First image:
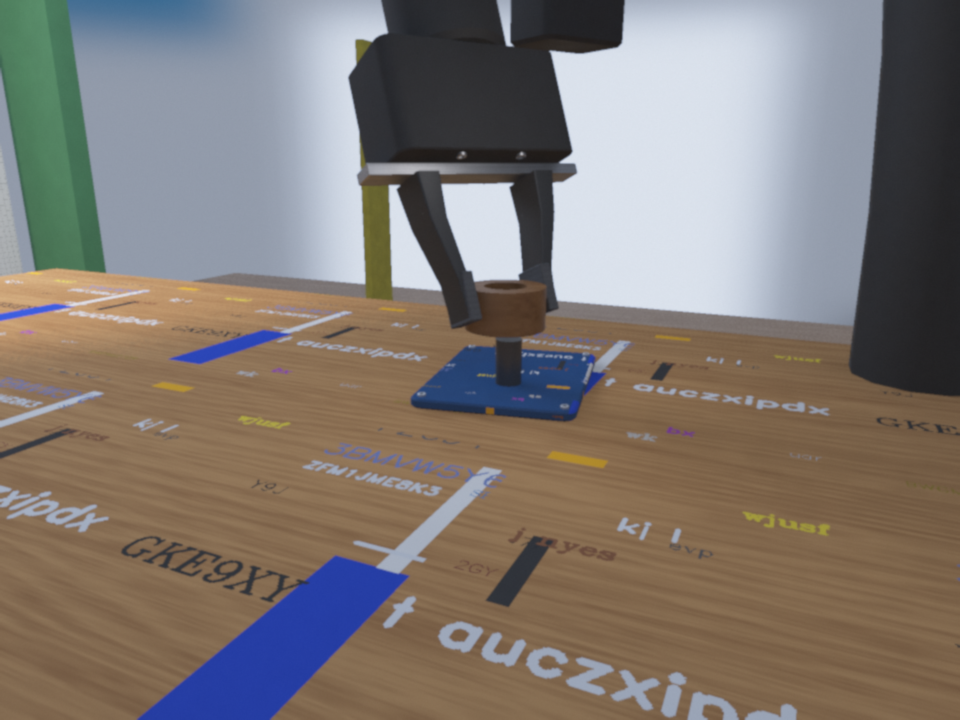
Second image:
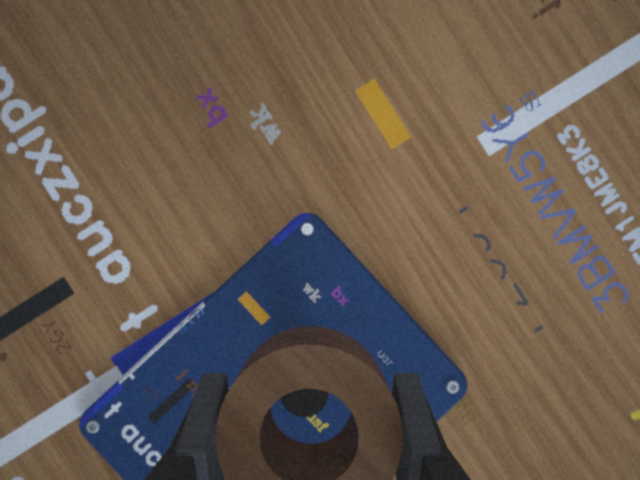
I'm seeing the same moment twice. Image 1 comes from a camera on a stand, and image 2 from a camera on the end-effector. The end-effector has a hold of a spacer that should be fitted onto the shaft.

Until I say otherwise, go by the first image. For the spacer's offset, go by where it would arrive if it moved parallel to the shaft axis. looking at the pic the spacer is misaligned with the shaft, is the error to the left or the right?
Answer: to the left
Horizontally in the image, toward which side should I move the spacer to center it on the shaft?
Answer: The right.
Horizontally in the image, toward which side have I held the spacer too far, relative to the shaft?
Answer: The left.
